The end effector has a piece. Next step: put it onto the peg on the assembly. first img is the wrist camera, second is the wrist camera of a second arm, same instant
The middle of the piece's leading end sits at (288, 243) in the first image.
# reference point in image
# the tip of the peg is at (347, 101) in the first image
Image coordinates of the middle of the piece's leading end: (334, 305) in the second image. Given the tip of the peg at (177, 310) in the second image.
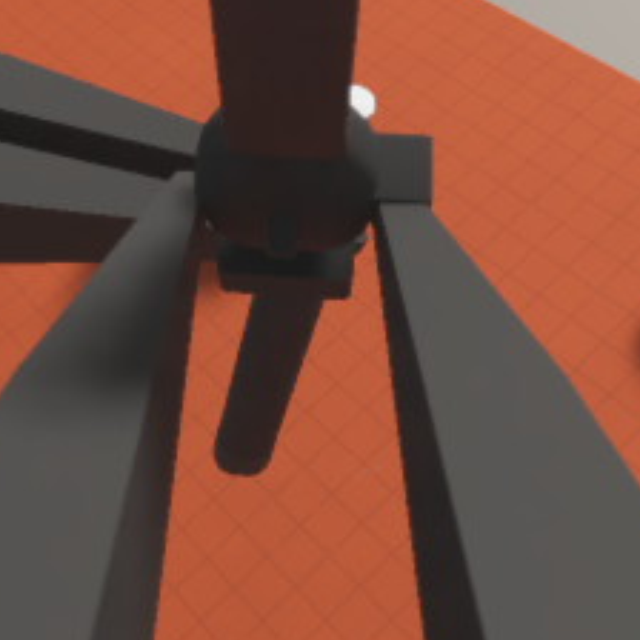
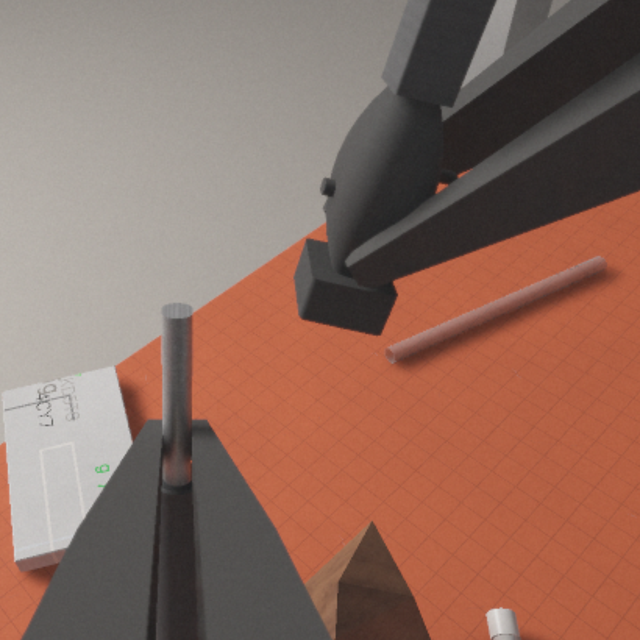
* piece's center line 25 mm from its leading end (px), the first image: (288, 168)
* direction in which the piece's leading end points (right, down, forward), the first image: [0.03, 0.46, 0.89]
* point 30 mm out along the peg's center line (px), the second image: (177, 156)
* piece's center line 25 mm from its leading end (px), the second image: (383, 174)
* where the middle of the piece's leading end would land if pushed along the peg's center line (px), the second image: (332, 330)
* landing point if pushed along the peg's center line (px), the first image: (283, 262)
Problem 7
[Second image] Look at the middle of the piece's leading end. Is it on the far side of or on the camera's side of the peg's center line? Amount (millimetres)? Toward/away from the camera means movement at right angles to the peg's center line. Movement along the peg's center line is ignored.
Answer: 6.9 mm to the camera's side
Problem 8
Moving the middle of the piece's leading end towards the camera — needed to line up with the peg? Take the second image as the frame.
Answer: no
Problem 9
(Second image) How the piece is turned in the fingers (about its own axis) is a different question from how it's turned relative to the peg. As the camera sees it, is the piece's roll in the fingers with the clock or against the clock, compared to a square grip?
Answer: with the clock
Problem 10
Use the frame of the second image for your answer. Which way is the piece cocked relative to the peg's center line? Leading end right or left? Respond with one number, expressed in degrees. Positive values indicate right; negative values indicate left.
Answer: -12
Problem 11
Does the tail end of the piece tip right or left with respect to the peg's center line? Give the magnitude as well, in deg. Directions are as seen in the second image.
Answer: 12° right
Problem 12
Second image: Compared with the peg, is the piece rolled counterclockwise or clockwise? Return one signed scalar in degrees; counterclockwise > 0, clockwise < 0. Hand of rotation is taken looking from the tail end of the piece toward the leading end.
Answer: -4
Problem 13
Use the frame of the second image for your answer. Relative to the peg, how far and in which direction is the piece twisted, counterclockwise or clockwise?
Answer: It's twisted 4° clockwise.
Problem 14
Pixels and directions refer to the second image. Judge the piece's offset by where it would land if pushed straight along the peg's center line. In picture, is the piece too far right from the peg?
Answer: Yes
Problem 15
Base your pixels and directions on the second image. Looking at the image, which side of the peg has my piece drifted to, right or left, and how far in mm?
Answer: Right, 30.0 mm
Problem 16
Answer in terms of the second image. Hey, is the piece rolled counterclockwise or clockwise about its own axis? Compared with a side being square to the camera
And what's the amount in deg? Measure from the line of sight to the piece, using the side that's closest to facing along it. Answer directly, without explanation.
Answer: 15° counterclockwise
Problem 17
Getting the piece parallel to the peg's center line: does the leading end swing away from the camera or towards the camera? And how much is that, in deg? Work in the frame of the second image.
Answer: 7° towards
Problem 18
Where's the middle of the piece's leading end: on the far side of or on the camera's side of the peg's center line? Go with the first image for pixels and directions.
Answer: camera's side
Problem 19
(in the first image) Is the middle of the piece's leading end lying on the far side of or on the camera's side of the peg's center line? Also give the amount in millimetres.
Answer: 30.7 mm to the camera's side
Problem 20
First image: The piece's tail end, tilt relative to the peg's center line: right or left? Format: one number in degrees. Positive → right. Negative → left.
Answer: -5
